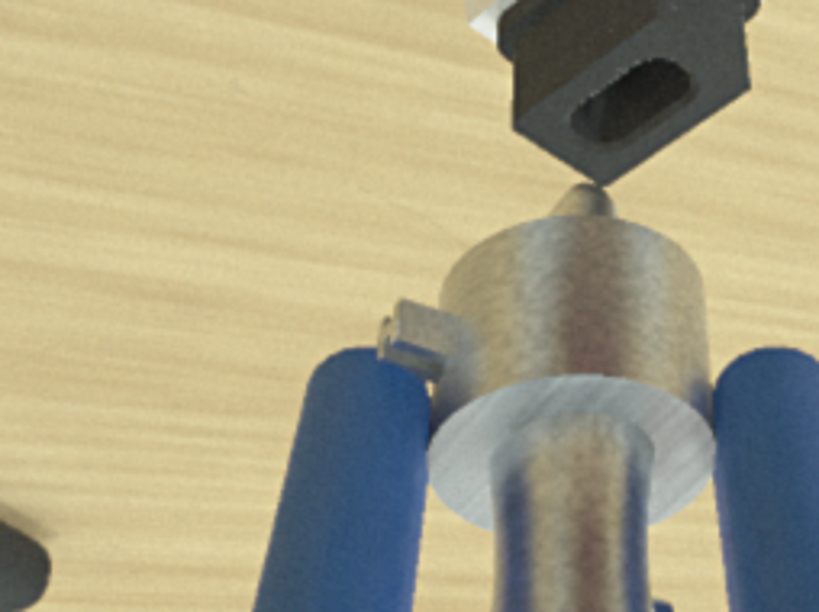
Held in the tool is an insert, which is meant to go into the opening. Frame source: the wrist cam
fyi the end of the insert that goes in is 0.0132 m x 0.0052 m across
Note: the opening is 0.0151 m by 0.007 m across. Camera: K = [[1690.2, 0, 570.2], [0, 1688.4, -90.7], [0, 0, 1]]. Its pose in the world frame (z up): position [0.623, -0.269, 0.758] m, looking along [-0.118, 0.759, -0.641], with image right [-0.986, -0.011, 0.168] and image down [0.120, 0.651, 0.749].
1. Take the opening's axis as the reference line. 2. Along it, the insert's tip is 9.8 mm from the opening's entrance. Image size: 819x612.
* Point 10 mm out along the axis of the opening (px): [632, 179]
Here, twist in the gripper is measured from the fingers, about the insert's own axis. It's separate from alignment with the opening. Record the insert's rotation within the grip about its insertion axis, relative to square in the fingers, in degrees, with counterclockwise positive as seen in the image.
-29°
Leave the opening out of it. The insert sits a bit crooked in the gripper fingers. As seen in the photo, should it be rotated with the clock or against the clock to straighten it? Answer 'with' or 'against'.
against
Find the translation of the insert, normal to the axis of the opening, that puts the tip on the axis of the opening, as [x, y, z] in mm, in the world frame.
[-6.3, -5.8, 0.1]
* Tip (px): [570, 214]
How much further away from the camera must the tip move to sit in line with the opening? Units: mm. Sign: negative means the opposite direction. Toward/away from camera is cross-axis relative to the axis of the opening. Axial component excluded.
-5.6
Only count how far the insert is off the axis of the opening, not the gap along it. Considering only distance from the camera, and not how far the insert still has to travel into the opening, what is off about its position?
It is too far from the camera
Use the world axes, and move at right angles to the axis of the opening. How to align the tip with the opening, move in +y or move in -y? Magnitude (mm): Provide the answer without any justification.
-y, 5.8 mm
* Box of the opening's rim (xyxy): [569, 63, 691, 148]
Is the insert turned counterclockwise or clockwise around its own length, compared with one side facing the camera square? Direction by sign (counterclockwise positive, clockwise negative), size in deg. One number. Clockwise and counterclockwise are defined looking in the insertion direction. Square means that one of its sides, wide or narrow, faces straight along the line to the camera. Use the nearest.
-29
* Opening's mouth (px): [629, 107]
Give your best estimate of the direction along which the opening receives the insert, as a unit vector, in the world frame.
[-0.17, 0.16, -0.97]
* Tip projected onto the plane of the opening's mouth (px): [570, 143]
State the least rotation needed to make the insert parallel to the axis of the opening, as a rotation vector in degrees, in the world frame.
[0, 0, 0]
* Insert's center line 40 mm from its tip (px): [570, 577]
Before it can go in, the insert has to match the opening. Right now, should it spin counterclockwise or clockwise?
clockwise
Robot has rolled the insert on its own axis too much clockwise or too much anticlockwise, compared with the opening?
anticlockwise
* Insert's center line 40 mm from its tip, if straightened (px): [570, 577]
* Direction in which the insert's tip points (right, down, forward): [0.00, -0.64, 0.77]
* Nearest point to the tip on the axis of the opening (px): [632, 177]
